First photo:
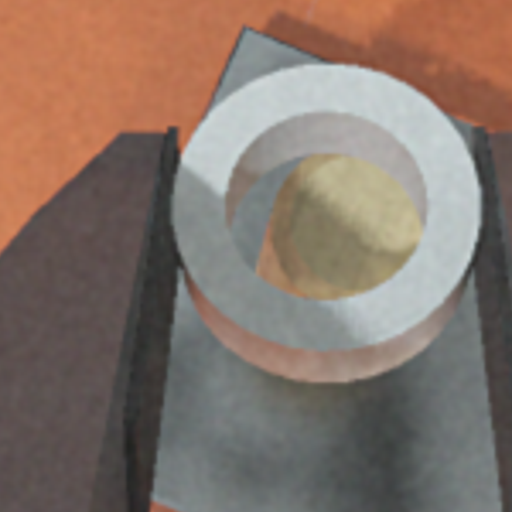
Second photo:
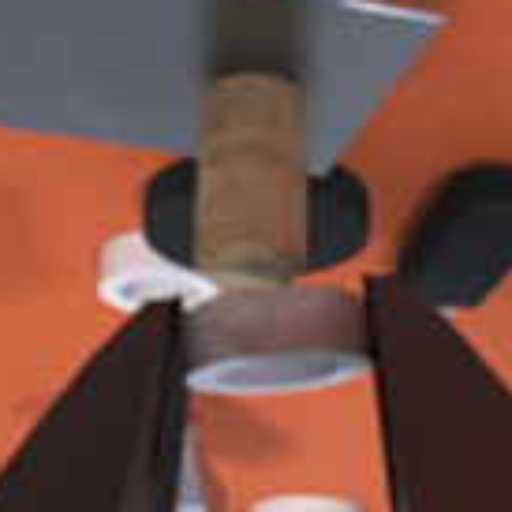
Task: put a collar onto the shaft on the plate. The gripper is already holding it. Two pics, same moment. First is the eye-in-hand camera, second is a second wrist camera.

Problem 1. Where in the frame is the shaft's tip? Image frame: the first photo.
(360, 222)

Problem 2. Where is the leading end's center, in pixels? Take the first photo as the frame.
(326, 242)

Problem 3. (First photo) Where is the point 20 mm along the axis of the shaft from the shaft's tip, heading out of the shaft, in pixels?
(390, 152)

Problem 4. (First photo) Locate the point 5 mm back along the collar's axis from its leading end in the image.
(326, 218)

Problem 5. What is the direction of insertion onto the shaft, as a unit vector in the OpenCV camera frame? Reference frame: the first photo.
[-0.09, 0.25, 0.96]

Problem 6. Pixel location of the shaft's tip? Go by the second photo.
(250, 276)

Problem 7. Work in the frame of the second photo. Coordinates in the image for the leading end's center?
(272, 309)

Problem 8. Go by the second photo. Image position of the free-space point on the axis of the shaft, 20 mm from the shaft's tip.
(247, 431)

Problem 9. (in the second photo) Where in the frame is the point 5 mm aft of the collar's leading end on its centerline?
(276, 350)

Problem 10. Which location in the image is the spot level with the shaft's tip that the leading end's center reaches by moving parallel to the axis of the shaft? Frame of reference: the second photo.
(273, 266)

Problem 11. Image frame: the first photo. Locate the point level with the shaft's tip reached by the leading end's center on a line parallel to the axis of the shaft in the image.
(319, 260)

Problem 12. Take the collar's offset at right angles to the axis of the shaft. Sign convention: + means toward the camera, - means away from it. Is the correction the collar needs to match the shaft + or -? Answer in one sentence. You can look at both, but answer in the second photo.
The correction is -.

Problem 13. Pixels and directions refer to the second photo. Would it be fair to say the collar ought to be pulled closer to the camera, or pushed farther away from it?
pushed

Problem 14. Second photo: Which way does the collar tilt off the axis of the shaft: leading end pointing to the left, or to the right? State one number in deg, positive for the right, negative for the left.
-6

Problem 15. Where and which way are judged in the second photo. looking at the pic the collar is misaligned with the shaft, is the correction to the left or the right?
to the left

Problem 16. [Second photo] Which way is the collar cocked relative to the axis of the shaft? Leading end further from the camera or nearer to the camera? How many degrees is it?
Nearer, 6°

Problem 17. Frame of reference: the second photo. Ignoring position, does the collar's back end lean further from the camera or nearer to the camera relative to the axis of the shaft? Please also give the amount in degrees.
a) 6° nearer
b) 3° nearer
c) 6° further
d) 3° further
c

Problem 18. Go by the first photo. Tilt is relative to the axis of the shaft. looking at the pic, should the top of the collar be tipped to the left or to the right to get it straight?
right

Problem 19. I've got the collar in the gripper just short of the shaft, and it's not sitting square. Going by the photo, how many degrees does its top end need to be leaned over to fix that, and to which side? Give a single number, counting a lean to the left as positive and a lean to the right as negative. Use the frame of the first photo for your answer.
-5°

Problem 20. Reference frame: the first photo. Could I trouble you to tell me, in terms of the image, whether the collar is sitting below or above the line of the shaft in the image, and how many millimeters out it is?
Below, 3.1 mm

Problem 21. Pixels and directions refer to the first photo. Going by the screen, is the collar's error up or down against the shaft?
The error is down on the screen.
